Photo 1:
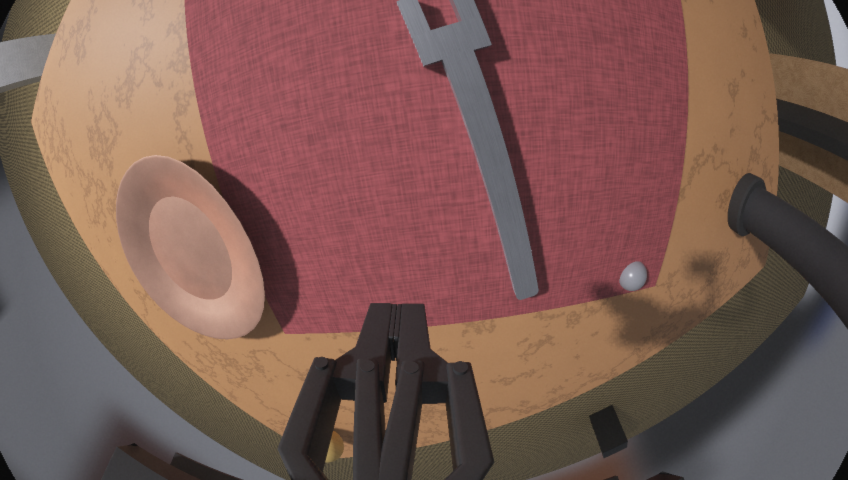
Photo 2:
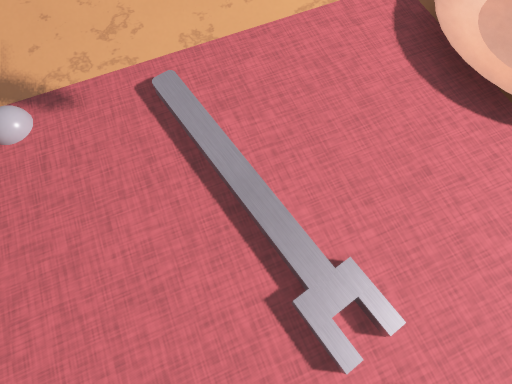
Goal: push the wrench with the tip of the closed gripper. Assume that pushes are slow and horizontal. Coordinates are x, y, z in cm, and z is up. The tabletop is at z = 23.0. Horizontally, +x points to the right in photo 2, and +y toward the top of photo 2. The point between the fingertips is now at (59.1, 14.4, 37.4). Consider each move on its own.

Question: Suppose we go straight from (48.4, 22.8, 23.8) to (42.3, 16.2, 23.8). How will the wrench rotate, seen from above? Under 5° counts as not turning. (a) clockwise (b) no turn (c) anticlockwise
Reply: c

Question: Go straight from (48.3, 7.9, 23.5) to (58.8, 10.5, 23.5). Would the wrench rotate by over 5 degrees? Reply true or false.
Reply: true

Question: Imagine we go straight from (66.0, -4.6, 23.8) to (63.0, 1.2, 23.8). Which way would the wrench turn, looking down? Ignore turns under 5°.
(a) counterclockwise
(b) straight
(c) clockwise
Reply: b

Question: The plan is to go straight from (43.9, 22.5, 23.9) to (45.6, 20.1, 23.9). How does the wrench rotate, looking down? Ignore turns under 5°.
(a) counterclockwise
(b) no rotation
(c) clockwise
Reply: b
